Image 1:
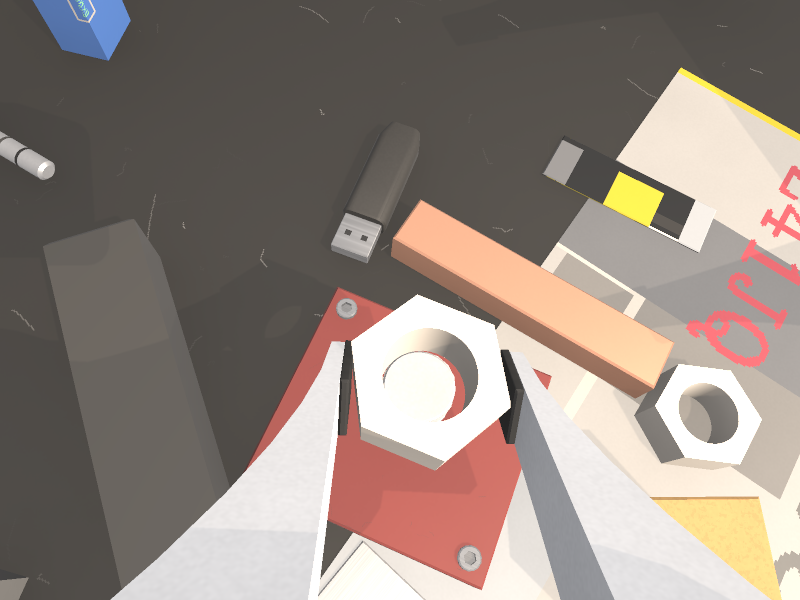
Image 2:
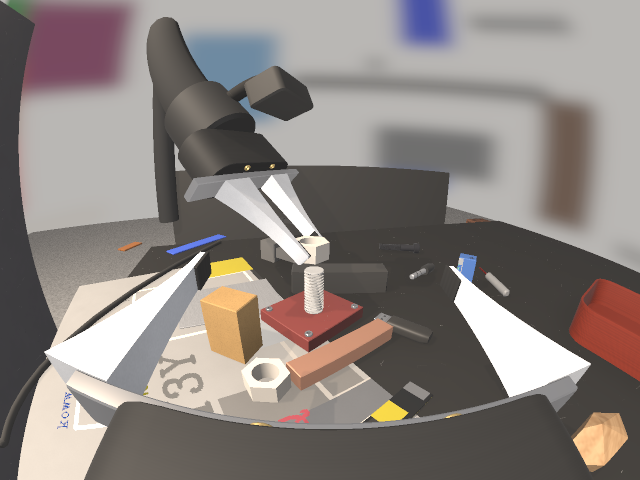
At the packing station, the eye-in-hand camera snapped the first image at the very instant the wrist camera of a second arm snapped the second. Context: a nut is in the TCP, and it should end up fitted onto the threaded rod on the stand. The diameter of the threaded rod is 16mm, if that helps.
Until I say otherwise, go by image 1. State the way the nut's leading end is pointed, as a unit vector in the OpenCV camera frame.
[-0.07, 0.37, 0.93]
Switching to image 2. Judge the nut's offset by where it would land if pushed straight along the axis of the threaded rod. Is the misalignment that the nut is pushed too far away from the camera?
Yes
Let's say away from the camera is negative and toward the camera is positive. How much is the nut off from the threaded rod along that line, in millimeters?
-2 mm
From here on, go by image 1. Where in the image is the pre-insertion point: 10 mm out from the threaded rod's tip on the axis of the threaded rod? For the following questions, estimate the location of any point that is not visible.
[424, 373]
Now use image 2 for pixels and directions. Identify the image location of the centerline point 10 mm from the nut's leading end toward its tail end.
[310, 245]
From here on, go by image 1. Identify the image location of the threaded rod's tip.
[419, 385]
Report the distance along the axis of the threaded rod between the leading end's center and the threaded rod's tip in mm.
9 mm
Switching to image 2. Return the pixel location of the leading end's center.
[310, 257]
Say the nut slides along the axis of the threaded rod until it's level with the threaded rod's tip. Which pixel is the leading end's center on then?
[310, 268]
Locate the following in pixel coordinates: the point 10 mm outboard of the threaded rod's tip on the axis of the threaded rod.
[314, 257]
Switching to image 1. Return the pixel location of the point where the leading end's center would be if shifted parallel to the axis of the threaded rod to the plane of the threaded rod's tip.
[417, 402]
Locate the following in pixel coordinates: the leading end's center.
[422, 392]
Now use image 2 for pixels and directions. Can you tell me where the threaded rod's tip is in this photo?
[314, 269]
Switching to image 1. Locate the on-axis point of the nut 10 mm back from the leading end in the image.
[428, 379]
